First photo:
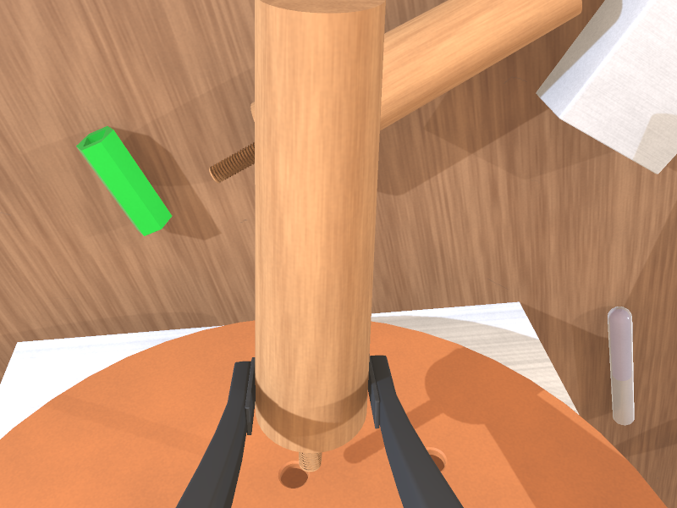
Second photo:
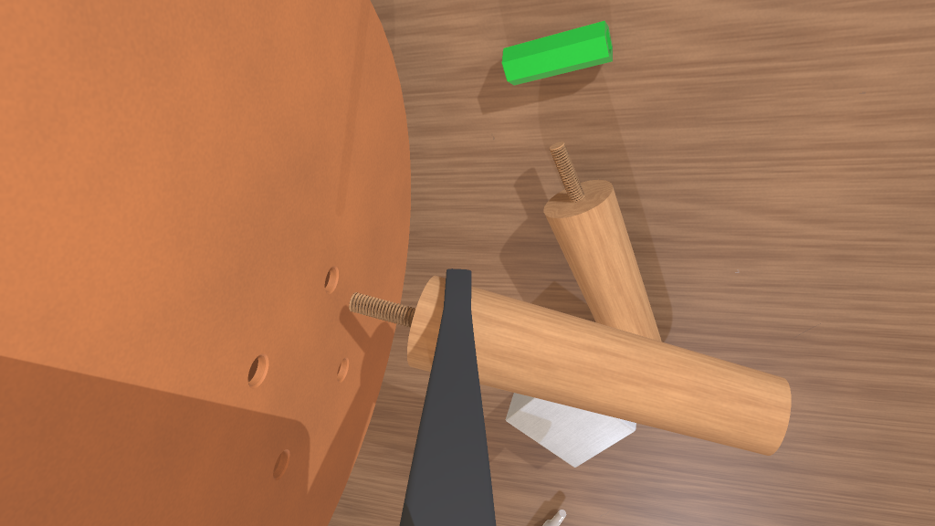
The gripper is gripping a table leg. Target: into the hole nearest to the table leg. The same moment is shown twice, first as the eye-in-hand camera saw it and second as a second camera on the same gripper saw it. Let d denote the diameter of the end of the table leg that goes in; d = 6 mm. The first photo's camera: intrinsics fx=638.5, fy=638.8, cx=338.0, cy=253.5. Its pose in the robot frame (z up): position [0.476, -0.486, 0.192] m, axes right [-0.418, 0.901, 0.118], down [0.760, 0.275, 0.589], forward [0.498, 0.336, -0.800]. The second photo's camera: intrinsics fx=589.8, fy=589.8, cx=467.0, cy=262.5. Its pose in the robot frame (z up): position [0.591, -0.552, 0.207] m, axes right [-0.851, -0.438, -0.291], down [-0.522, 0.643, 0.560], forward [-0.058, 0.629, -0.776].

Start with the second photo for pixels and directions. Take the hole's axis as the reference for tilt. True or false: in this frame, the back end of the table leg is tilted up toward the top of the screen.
False
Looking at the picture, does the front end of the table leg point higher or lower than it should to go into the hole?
higher
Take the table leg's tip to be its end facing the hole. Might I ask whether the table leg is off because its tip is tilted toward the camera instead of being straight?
Yes
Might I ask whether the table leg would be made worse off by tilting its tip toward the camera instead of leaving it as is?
Yes
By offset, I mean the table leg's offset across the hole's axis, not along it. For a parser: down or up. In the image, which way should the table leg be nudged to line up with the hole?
up
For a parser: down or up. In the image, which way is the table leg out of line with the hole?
down
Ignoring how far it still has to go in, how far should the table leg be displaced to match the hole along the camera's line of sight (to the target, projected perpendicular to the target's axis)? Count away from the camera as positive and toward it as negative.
-1.3 mm
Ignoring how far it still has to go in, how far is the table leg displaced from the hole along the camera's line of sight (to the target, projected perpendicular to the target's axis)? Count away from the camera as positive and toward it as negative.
+1.3 mm
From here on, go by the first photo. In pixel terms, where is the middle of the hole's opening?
(294, 474)
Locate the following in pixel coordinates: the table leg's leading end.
(310, 462)
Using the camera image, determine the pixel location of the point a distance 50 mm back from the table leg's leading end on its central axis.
(313, 318)
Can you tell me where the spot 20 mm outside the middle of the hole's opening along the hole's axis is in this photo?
(290, 426)
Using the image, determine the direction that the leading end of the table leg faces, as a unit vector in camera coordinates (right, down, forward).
[-0.04, 0.81, 0.59]
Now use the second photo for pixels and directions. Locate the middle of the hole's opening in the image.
(331, 280)
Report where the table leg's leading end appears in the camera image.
(353, 301)
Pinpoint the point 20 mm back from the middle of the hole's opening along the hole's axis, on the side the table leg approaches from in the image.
(395, 294)
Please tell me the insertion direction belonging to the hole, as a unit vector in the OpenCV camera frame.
[-0.96, -0.20, 0.21]
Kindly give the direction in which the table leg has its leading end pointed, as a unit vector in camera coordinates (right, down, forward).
[-0.95, -0.24, 0.19]
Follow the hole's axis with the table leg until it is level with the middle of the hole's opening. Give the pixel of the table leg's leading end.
(329, 296)
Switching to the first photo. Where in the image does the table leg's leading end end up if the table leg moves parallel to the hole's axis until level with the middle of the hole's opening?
(310, 480)
